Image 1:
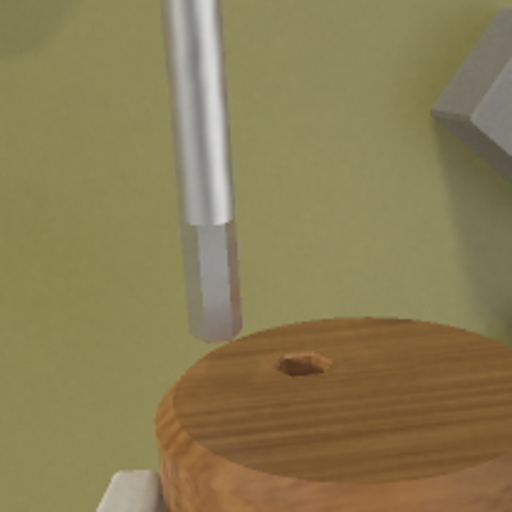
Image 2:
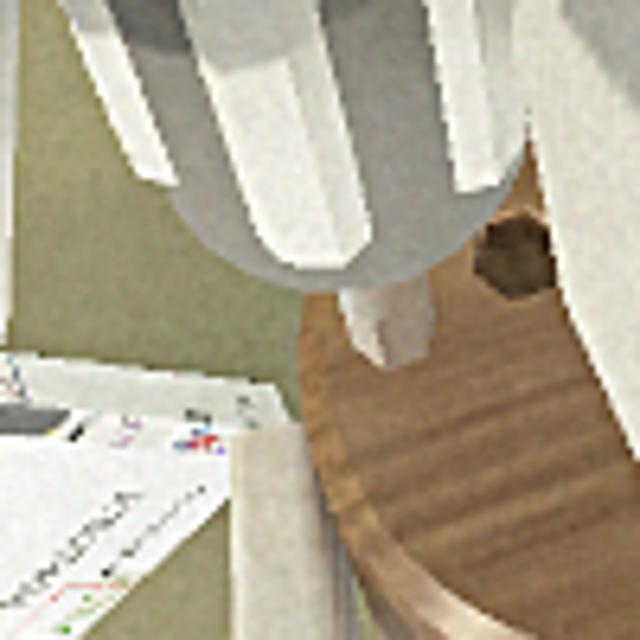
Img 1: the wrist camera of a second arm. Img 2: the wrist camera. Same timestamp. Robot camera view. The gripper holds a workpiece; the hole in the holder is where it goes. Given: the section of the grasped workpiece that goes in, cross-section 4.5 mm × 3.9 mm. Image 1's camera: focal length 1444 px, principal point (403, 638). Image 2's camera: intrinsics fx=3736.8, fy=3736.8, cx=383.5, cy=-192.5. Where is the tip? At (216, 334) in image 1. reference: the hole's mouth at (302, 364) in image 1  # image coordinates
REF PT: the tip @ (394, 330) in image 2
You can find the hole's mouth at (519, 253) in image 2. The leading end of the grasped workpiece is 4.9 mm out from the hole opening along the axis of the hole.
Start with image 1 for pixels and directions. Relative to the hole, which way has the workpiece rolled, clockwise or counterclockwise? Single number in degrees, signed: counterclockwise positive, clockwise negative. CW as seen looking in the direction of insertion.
+0.9
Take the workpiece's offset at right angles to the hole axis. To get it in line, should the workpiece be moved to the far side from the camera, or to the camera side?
To the far side from the camera, 4 mm.
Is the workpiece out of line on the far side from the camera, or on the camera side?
On the camera side, 4 mm.
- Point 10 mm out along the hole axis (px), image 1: (298, 254)
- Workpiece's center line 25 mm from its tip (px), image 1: (191, 14)
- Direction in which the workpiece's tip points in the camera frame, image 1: [0.00, 0.82, 0.58]
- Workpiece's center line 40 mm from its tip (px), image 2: (330, 71)
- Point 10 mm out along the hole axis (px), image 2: (512, 196)
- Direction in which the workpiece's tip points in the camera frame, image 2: [0.07, 0.39, 0.92]
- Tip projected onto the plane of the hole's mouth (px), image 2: (400, 355)
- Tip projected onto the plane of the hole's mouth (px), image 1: (220, 387)
